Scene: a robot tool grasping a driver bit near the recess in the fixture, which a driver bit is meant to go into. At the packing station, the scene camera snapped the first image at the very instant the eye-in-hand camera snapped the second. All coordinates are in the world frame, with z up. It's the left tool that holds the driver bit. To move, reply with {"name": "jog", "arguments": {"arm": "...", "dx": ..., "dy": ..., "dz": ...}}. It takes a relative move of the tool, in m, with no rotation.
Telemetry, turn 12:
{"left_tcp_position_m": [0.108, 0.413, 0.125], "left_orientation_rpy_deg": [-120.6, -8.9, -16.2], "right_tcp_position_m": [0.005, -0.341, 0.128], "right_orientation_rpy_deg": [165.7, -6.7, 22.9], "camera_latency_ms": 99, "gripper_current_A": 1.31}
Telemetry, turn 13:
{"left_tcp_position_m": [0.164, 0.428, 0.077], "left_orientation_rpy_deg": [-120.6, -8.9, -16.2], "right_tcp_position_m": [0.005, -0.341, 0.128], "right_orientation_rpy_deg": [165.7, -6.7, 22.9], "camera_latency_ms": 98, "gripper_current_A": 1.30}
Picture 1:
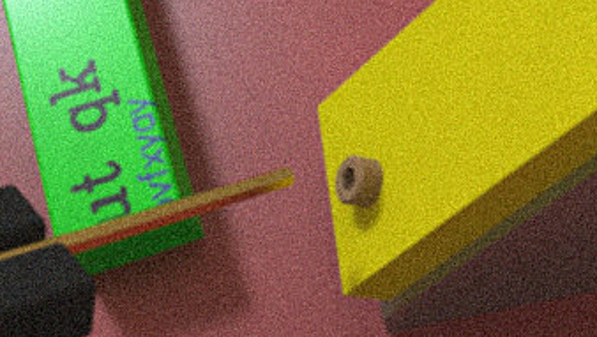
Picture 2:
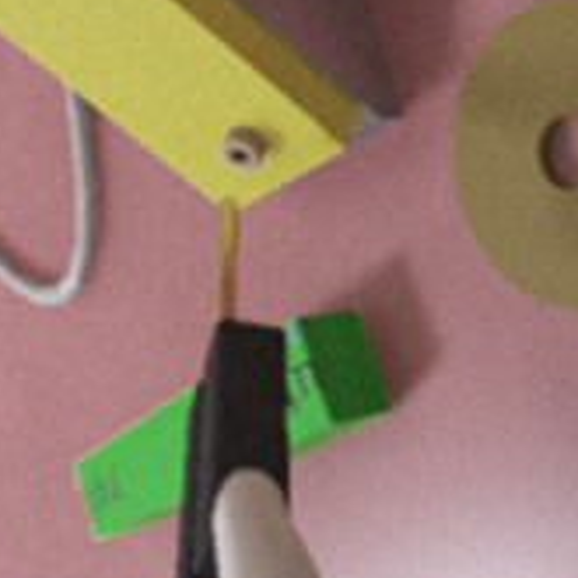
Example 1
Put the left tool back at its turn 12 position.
{"name": "jog", "arguments": {"arm": "left", "dx": -0.056, "dy": -0.015, "dz": 0.048}}
